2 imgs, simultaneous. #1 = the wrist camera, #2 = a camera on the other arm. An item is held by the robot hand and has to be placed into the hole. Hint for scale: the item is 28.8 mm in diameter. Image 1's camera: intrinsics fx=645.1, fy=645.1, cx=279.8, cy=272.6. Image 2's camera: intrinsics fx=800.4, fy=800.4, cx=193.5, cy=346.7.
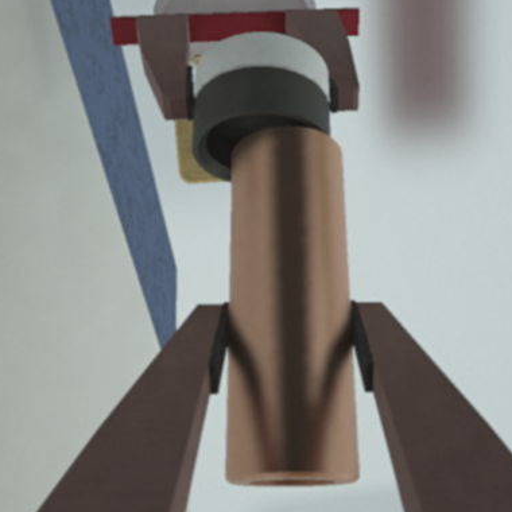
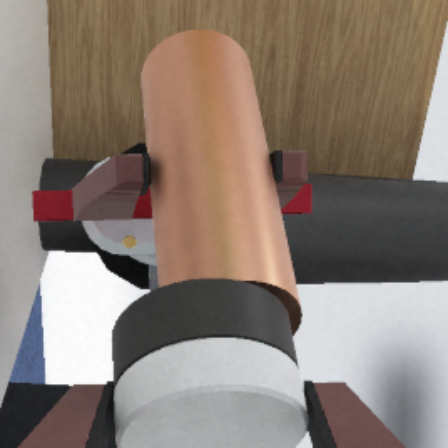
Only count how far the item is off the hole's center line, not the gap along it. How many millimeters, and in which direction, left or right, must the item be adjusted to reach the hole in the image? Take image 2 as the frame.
6.6 mm, left
